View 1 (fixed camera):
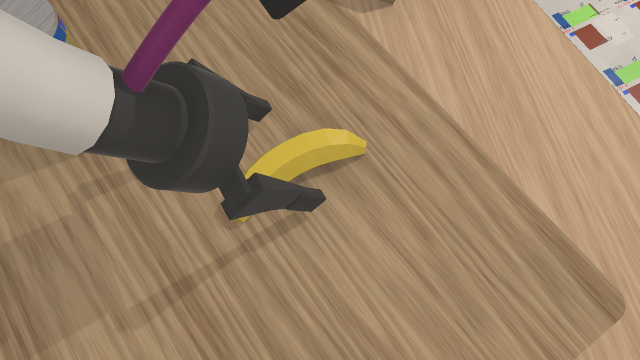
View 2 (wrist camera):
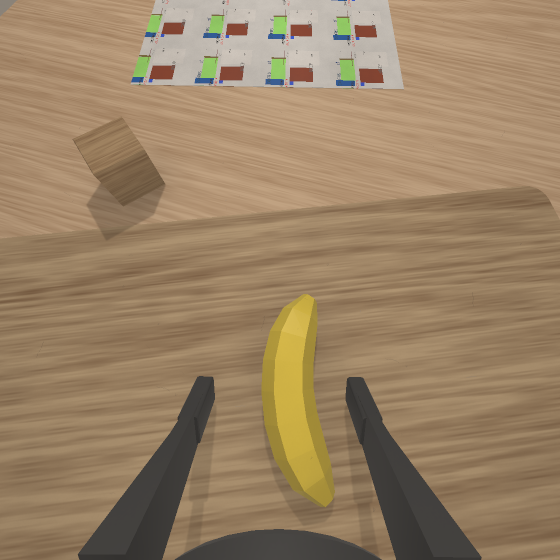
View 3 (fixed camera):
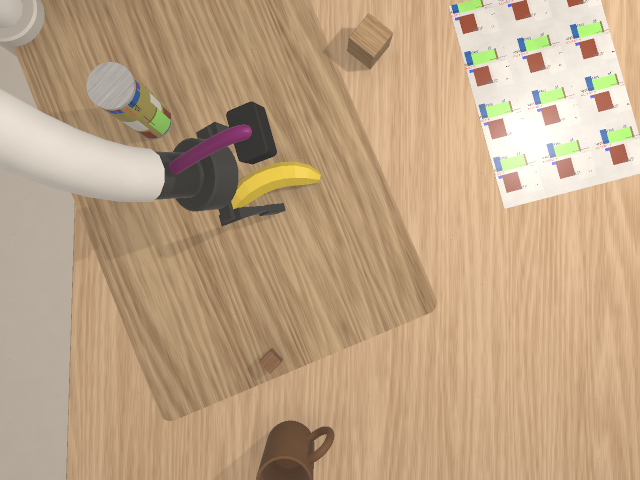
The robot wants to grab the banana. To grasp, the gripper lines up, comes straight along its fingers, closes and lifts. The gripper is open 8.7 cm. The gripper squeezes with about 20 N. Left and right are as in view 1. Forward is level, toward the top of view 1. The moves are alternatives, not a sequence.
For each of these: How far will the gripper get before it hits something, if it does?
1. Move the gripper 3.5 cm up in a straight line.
All the way
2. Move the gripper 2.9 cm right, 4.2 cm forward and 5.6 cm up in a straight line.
All the way
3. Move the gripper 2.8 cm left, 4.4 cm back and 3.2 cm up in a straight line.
All the way
